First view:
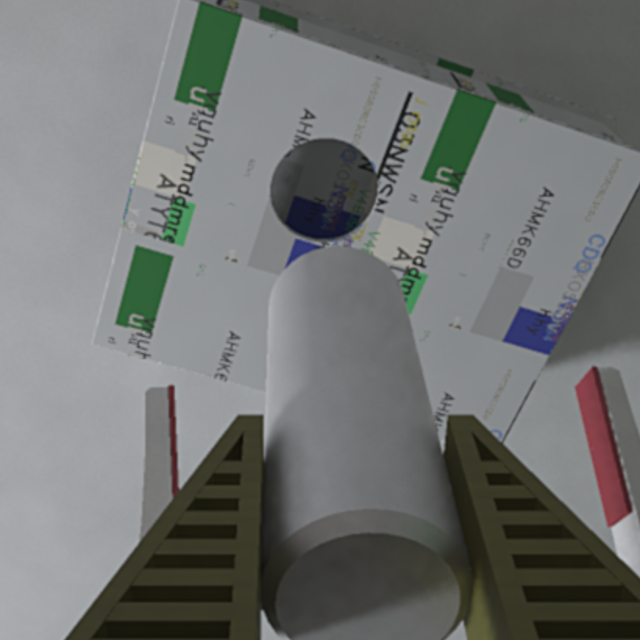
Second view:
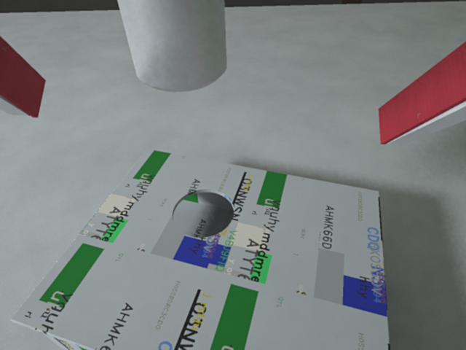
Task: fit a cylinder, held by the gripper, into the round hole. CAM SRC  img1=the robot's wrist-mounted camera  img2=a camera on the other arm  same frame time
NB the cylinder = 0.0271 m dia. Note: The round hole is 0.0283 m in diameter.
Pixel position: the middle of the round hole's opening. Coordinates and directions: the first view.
[324, 191]
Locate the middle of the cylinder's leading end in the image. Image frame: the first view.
[336, 305]
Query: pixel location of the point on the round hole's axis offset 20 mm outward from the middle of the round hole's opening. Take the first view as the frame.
[327, 220]
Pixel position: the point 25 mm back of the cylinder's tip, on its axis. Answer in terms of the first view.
[342, 367]
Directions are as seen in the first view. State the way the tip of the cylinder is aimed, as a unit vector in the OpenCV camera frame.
[0.00, -0.52, 0.86]
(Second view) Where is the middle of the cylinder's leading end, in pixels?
[183, 73]
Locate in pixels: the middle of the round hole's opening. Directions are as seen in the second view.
[203, 211]
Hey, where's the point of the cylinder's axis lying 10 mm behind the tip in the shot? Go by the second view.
[178, 40]
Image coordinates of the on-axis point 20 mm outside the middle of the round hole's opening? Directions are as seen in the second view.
[198, 180]
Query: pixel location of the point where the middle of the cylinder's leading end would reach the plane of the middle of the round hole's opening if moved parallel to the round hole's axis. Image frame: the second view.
[203, 211]
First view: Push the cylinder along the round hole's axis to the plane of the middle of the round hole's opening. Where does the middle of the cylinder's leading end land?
[324, 191]
